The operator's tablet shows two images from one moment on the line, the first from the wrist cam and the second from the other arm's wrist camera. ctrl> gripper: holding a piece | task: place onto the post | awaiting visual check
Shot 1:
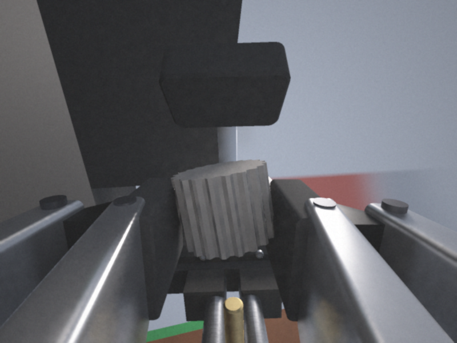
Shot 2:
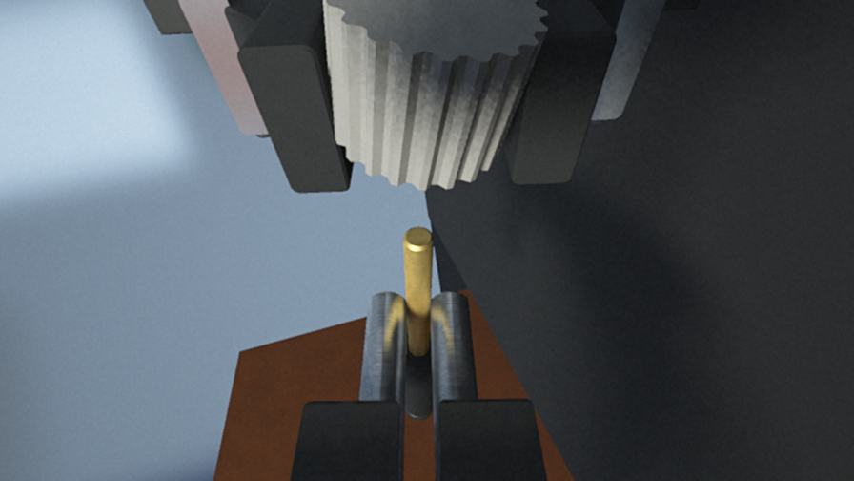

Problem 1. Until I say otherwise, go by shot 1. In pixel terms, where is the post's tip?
(233, 303)
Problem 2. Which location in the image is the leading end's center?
(229, 232)
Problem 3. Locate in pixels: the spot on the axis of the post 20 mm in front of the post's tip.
(231, 252)
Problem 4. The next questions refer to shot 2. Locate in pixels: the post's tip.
(418, 236)
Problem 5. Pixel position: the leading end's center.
(418, 126)
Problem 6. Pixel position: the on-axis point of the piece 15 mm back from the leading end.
(432, 39)
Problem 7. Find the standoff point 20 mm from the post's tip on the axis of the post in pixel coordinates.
(418, 168)
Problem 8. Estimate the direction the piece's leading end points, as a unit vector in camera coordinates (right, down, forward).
[-0.14, 0.55, 0.82]
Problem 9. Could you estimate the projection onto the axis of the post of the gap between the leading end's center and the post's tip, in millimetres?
27.9 mm
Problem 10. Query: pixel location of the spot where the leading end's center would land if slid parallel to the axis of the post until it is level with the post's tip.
(418, 231)
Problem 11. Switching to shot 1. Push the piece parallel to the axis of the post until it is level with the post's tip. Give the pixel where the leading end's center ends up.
(232, 307)
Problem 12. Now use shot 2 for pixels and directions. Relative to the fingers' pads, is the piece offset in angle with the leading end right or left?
left
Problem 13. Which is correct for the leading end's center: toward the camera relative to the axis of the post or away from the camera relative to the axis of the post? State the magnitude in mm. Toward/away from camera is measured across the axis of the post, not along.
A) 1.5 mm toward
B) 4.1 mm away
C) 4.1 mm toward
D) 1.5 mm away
D
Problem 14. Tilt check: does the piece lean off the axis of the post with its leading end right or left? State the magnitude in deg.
left, 7.1°
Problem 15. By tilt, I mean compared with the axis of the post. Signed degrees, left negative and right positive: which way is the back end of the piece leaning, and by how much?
+7.1°
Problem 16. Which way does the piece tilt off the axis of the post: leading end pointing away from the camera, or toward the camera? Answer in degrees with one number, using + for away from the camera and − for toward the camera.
4.1
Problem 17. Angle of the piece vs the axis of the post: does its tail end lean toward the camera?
yes
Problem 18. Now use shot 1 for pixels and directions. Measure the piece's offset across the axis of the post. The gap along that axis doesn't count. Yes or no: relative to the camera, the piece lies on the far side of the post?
No
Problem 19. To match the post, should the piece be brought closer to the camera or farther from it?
Farther
